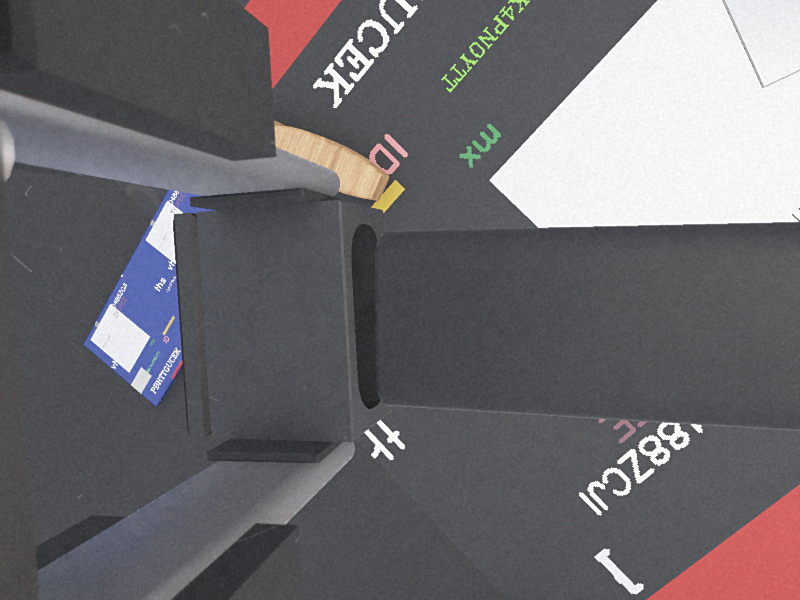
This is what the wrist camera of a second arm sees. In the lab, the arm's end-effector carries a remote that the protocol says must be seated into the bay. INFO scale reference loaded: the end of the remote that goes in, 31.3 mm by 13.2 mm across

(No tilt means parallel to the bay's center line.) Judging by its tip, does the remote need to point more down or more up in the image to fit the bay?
down

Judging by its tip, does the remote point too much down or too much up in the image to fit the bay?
up

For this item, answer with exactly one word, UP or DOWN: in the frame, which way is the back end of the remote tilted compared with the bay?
DOWN

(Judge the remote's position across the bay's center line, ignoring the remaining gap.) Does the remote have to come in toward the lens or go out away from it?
out

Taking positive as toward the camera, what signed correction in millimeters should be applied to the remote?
-3.9 mm
